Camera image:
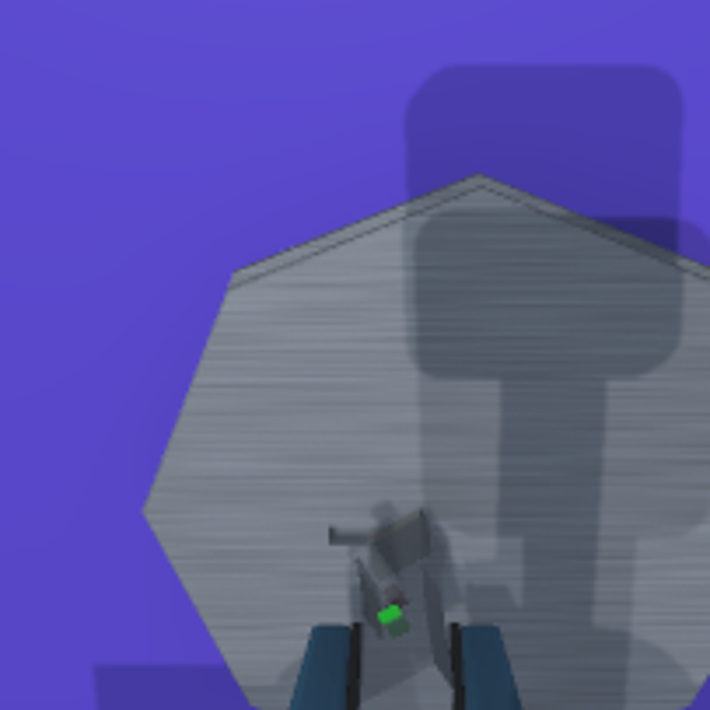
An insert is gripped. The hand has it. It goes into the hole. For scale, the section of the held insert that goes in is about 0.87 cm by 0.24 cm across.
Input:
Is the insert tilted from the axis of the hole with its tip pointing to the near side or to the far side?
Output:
far side
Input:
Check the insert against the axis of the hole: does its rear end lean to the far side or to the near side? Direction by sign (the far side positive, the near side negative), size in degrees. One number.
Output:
-4
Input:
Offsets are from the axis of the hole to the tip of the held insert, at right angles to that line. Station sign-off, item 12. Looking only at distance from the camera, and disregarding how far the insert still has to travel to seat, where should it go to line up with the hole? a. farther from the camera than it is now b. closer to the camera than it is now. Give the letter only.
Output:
a
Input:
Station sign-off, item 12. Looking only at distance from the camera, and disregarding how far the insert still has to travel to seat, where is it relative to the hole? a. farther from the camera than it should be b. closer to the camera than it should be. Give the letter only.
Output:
b
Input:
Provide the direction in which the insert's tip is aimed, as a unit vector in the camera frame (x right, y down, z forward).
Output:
[-0.02, -0.31, 0.95]
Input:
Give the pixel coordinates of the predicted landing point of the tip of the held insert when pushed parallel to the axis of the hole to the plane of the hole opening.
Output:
[399, 522]
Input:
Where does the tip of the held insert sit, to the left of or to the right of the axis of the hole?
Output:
right
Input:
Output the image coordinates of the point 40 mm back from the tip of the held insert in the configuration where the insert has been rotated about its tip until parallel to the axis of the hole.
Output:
[397, 699]
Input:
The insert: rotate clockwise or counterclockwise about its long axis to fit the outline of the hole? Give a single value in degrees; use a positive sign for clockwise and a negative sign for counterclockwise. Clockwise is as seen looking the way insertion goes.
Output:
31
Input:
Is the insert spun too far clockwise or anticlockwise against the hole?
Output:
anticlockwise
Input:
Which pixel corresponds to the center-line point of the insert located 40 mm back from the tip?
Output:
[405, 681]
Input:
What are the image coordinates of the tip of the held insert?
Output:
[399, 527]
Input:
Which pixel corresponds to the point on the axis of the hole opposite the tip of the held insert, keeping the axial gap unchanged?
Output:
[359, 541]
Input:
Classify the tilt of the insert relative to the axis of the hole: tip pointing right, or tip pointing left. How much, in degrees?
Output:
left, 1°
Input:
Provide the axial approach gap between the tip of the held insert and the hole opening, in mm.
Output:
1.4 mm
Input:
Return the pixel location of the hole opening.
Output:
[359, 536]
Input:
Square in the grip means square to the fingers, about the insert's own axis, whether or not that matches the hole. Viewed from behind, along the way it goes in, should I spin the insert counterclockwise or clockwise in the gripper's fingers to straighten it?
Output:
clockwise
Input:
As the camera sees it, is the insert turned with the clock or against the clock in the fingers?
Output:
against
